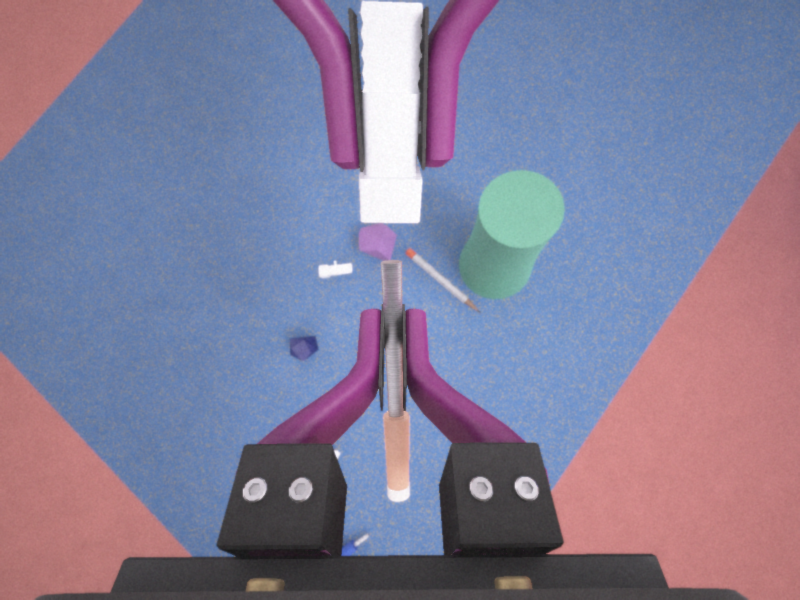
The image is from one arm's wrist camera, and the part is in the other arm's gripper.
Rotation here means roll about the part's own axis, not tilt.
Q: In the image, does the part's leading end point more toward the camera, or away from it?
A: away
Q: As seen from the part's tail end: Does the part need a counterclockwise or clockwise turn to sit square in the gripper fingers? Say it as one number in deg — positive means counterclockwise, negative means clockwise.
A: 0.0
